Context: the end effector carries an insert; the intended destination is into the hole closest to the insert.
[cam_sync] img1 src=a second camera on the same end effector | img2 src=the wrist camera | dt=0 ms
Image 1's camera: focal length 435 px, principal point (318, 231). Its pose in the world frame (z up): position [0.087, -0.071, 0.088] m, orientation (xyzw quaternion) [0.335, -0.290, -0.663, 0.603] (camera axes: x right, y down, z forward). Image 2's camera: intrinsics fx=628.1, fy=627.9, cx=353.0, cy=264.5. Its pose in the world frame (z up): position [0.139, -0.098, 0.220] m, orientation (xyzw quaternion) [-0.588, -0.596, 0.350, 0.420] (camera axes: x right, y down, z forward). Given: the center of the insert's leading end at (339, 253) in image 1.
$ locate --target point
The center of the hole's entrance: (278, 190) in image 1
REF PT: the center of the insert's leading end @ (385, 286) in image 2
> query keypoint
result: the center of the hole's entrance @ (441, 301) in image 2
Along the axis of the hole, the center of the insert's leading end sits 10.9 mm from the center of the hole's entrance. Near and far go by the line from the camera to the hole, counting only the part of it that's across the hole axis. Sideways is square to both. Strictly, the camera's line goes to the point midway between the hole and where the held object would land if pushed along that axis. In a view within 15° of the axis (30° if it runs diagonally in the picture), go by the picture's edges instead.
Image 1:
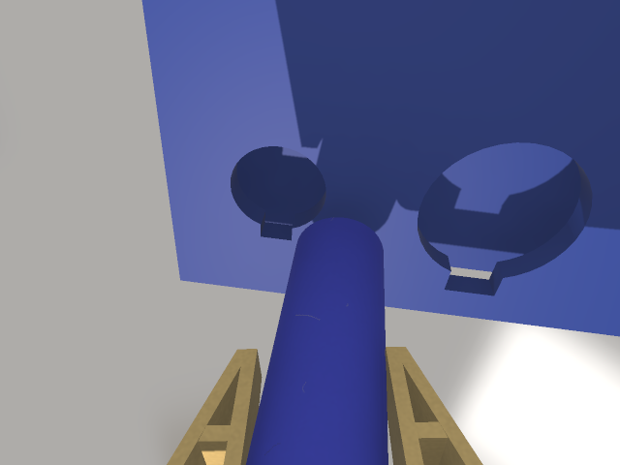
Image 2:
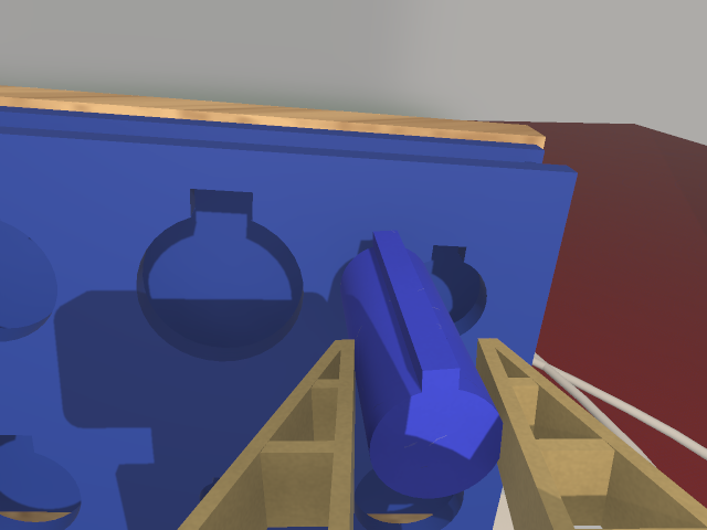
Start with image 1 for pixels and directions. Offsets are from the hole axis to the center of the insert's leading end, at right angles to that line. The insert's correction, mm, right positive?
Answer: -18 mm
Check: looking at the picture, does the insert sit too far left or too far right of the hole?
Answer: Too far right
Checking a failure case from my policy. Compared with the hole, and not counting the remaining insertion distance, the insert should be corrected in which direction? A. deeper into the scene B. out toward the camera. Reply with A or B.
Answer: B
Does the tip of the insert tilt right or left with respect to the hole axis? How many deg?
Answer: 1° right
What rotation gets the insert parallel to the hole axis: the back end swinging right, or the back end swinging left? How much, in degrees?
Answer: 1° right
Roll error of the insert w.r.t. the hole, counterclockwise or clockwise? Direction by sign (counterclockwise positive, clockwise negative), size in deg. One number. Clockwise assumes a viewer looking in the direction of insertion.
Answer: 6
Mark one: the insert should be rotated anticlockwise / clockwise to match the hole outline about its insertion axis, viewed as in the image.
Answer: clockwise
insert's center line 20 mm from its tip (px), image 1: (333, 314)
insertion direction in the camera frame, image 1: [0.08, -0.60, 0.79]
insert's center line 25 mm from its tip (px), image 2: (402, 340)
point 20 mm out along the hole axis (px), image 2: (458, 340)
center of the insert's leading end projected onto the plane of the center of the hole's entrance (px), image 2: (379, 267)
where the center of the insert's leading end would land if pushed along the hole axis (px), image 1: (341, 226)
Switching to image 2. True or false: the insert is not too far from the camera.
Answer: True
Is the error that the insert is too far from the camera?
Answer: No
